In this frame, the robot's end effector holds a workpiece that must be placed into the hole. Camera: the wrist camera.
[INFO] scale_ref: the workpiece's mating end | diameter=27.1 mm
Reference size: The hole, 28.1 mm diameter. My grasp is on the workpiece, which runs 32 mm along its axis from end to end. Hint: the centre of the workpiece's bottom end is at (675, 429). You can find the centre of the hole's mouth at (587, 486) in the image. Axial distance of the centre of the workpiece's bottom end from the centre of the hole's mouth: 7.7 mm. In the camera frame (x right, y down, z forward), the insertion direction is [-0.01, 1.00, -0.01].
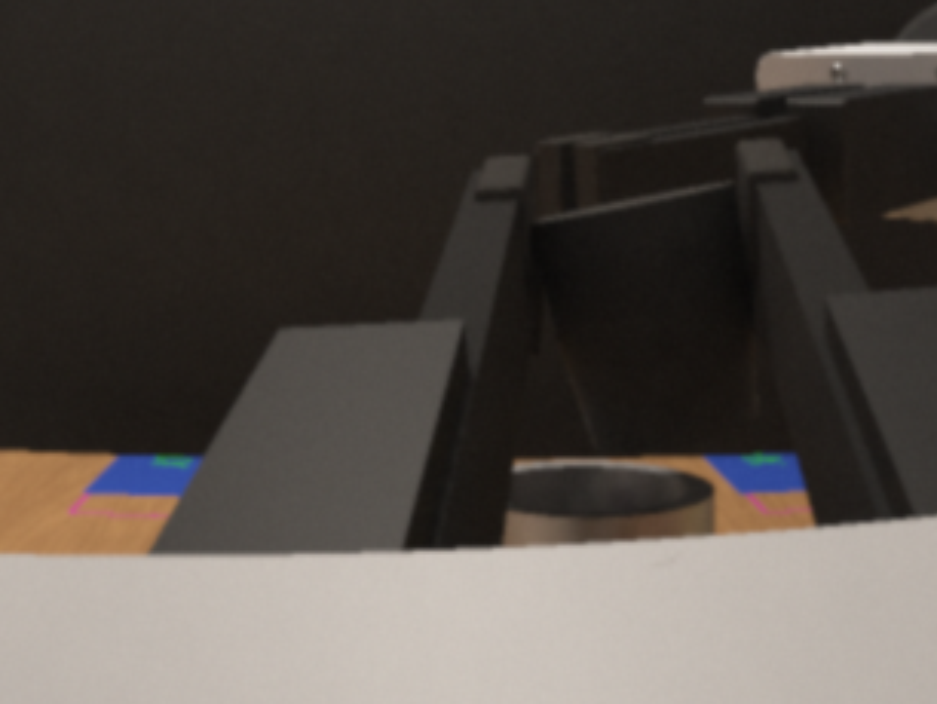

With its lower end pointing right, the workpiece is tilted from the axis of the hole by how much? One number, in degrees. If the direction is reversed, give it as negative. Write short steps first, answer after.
Lower end at (675, 429)
30 mm back along its center line: (633, 216)
If it were straight, that would be at (678, 212)
The difference has a component of 45.2 px left
At about 7.35 px/mm, that's 45.2 / 7.35 = 6.1 mm
Its rear end leans asin(6.1 / 30) = 12° that way, so its lower end points right
Answer: +12
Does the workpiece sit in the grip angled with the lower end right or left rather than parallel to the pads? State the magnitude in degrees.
7° right
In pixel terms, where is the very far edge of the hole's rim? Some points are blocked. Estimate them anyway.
(590, 465)
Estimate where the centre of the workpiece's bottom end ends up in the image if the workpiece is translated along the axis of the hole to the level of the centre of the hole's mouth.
(675, 483)
